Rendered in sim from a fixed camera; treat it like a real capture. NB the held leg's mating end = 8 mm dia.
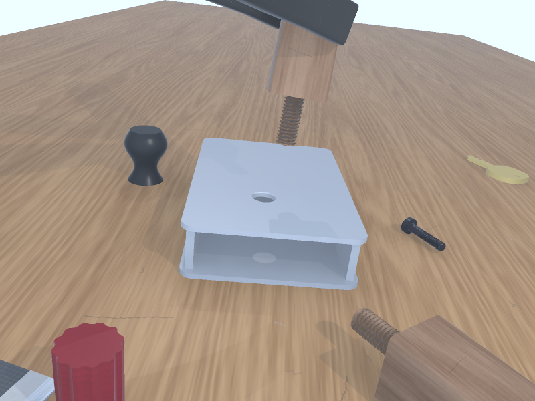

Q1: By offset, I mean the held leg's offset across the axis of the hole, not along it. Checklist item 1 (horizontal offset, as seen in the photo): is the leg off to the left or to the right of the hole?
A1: Right
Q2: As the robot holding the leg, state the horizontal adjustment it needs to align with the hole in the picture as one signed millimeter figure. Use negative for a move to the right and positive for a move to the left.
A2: +5.9 mm
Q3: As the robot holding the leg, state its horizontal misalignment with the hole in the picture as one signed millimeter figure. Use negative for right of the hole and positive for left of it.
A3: -5.9 mm
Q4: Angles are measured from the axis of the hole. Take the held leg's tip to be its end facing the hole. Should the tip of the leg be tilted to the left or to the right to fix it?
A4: The tip should be tilted to the right.
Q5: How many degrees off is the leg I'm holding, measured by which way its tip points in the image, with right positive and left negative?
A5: -4.5°
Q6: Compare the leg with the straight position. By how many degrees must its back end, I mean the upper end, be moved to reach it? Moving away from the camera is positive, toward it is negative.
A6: -7.3°
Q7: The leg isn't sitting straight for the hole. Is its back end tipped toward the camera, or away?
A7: Away
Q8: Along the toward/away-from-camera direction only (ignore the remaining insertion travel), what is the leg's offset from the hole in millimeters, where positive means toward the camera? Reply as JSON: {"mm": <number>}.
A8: {"mm": -2.9}
